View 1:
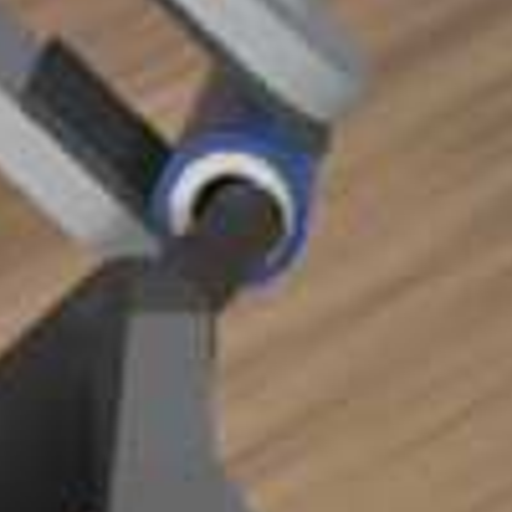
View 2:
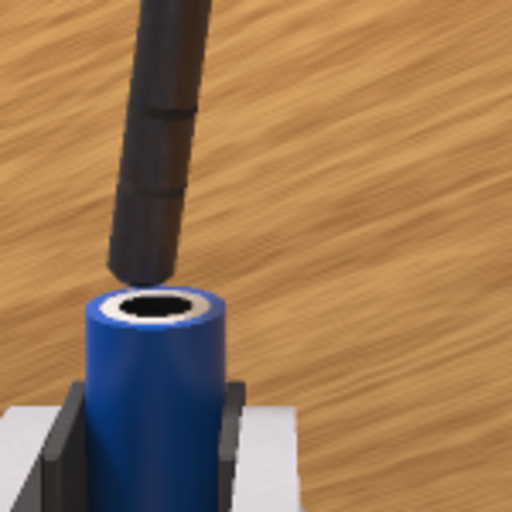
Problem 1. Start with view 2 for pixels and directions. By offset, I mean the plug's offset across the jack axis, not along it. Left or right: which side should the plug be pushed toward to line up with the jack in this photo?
right

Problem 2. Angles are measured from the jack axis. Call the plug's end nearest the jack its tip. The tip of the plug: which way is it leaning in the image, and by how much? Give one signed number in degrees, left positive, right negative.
7°

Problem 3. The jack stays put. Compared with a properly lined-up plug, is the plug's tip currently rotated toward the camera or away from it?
The tip is rotated 8° away from the camera.

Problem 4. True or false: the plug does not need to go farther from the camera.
True

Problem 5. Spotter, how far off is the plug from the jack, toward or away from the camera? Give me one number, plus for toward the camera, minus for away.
-1.4 mm

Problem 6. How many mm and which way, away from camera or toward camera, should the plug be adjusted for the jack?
1.4 mm toward the camera.
